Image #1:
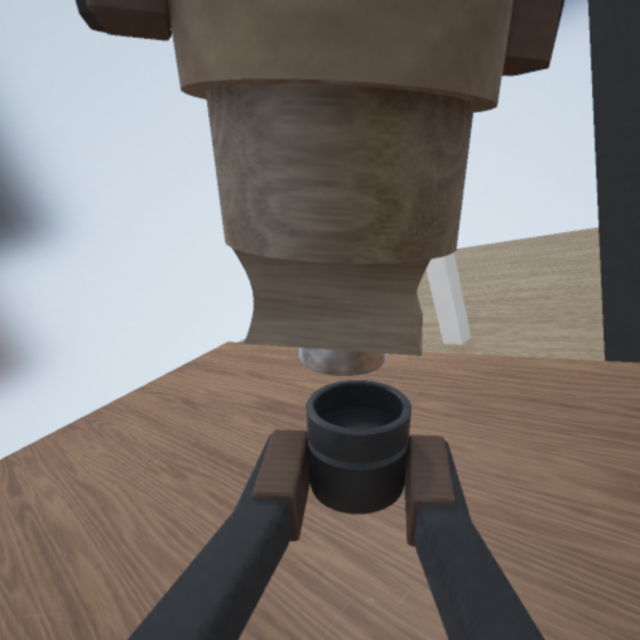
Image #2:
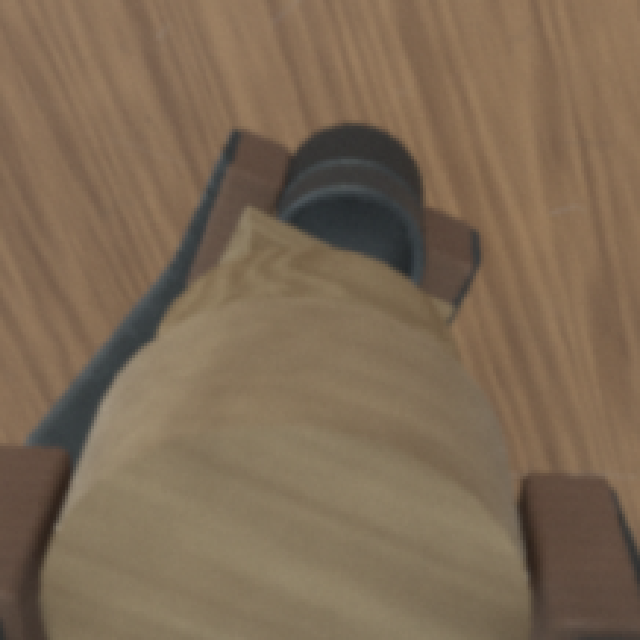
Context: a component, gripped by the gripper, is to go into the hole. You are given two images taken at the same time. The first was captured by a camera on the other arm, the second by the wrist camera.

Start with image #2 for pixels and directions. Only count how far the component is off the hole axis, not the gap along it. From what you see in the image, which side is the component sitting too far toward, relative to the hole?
The left

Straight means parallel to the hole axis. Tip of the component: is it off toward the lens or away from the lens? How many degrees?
Away from the lens, 4°

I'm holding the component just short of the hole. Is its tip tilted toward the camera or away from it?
Away from the camera.

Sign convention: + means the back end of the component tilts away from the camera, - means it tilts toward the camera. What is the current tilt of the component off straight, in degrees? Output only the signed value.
-4

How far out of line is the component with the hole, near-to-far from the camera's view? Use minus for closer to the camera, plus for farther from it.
+1.9 mm

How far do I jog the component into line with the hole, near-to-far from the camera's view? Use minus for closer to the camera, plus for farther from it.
-1.9 mm
